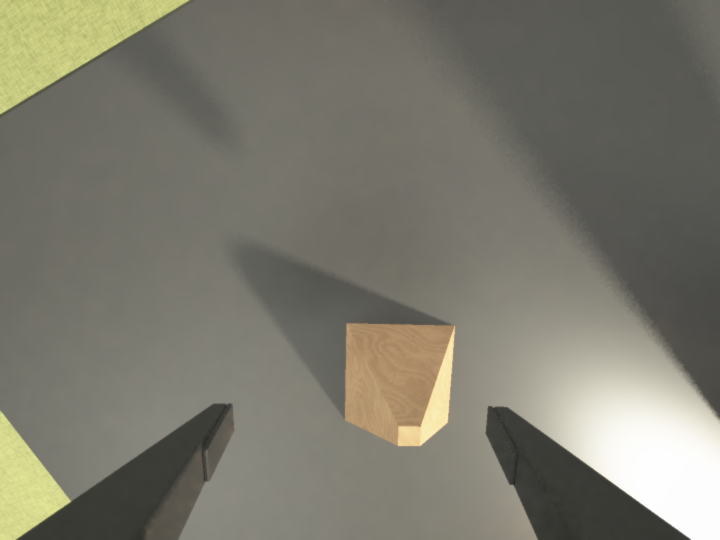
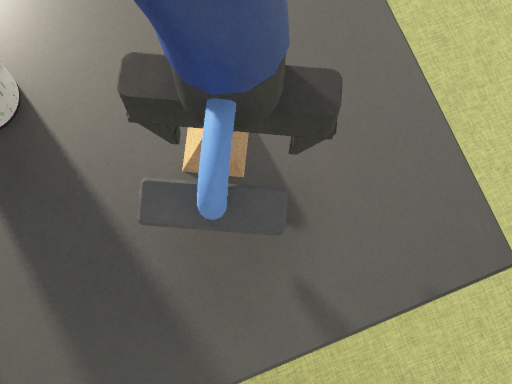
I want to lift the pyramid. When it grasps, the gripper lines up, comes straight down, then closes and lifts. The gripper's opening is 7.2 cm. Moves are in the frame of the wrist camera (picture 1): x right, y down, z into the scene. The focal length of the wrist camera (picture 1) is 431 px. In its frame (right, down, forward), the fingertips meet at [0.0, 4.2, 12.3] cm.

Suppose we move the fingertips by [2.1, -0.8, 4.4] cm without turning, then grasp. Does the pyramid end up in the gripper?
Yes

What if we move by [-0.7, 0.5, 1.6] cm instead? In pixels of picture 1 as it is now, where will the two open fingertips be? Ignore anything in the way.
[225, 413] and [448, 416]

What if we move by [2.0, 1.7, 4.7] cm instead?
[318, 418] and [501, 420]

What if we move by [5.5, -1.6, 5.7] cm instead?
[406, 332] and [579, 334]

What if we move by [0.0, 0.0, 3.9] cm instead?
[264, 381] and [455, 383]

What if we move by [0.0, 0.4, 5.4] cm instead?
[272, 381] and [447, 383]

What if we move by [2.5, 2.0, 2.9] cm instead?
[328, 446] and [533, 448]
